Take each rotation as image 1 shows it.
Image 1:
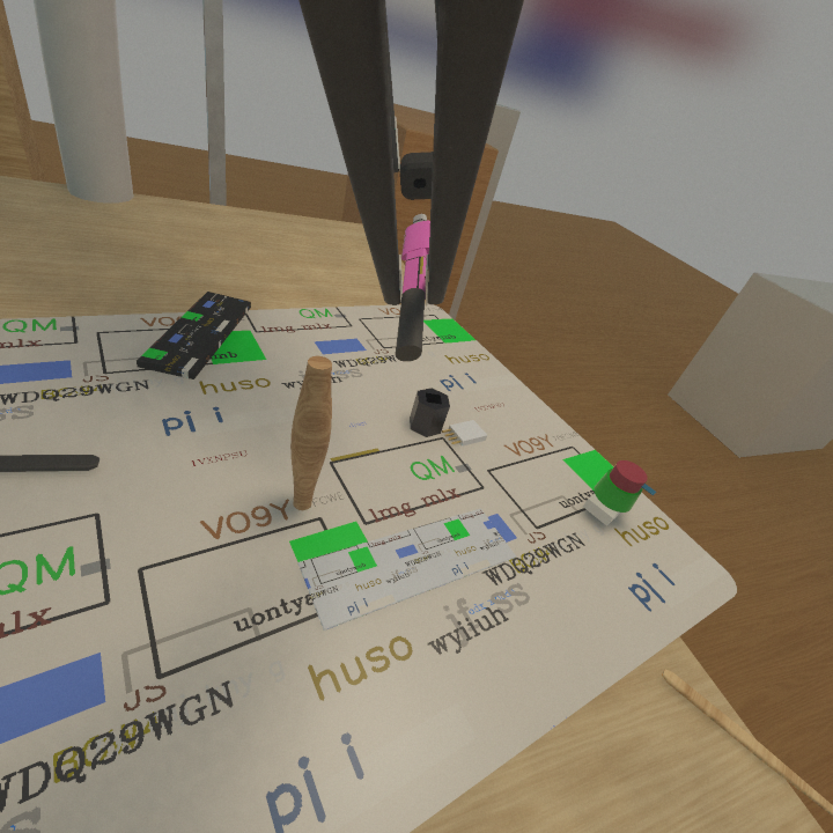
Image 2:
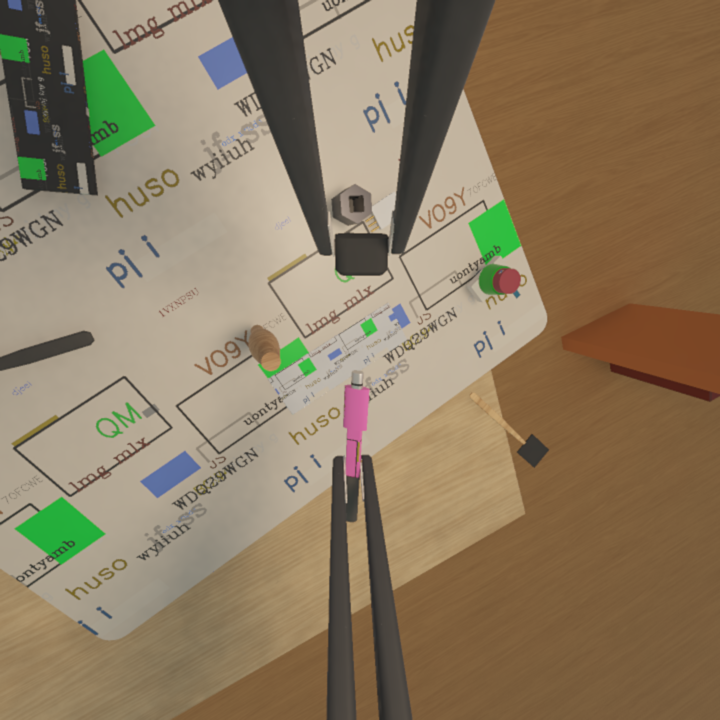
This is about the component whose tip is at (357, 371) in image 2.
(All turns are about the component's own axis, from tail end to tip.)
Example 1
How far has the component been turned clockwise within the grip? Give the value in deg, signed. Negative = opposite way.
-18
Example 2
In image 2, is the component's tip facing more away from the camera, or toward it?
toward
